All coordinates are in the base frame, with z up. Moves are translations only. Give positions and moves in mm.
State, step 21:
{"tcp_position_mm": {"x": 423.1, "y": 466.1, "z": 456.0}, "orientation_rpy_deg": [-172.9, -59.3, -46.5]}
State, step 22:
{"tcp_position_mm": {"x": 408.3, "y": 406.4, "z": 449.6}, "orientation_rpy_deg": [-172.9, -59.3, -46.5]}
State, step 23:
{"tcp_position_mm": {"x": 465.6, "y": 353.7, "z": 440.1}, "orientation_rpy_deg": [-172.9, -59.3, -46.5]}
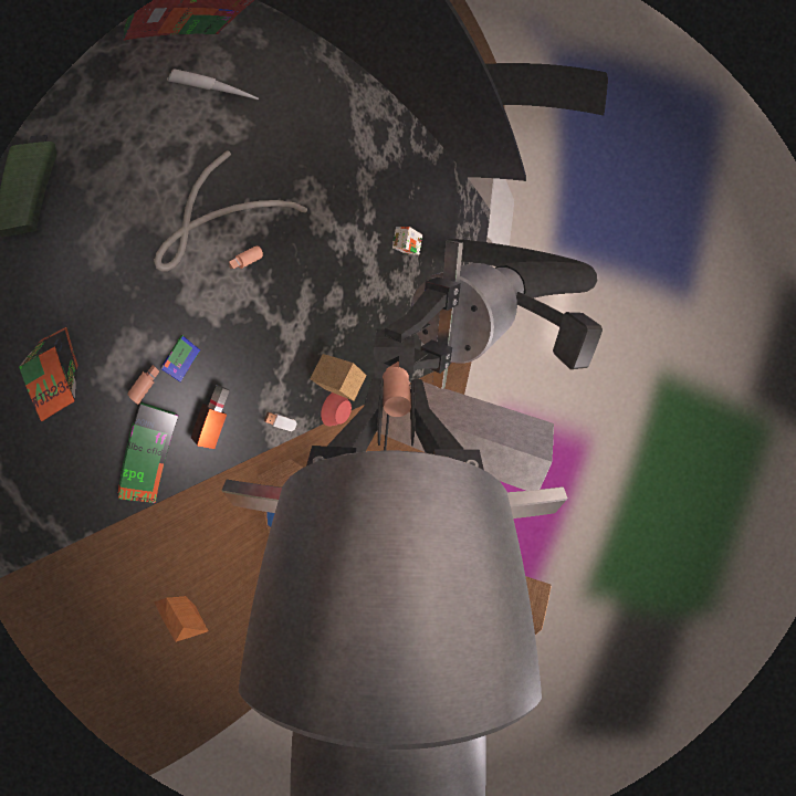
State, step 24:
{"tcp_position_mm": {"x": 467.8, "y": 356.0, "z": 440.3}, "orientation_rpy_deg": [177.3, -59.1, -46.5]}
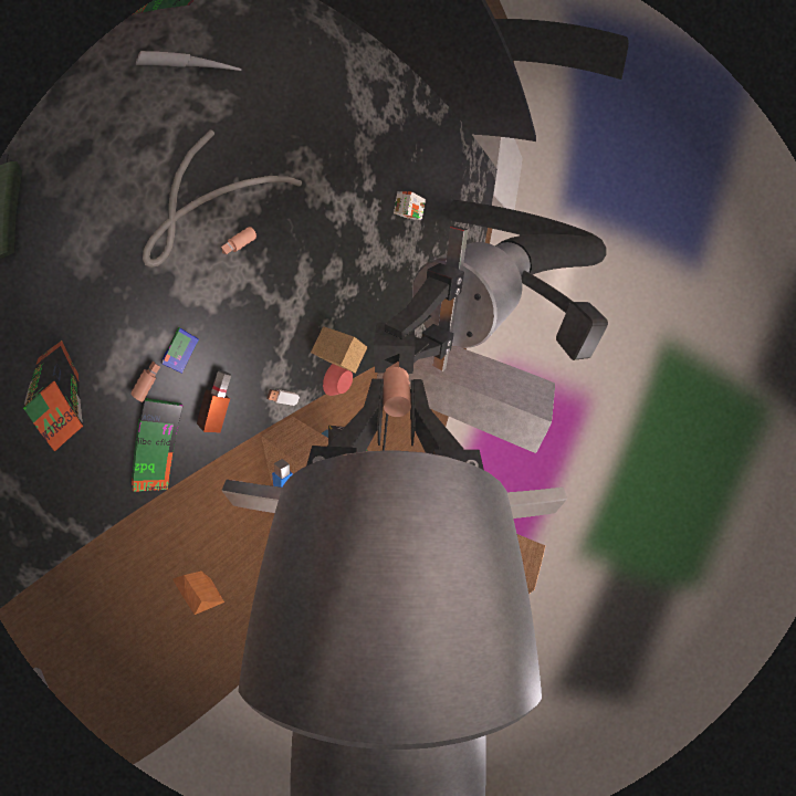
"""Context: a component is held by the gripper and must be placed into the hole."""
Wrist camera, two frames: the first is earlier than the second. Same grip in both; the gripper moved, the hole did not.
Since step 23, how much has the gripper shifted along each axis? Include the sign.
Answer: {"x": 2.2, "y": 2.3, "z": 0.2}
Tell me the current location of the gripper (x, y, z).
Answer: {"x": 467.8, "y": 356.0, "z": 440.3}
